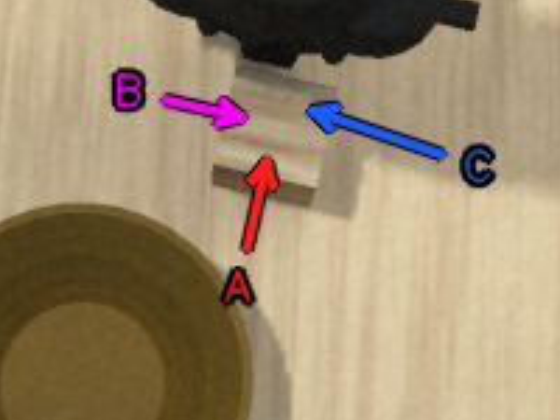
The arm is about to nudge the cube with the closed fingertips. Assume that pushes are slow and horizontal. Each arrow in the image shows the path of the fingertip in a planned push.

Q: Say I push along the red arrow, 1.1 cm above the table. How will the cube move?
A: It slides along with almost no turn.

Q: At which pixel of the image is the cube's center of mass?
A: (273, 137)

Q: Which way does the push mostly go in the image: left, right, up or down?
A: up

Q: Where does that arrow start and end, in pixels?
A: From (247, 248) to (267, 161)
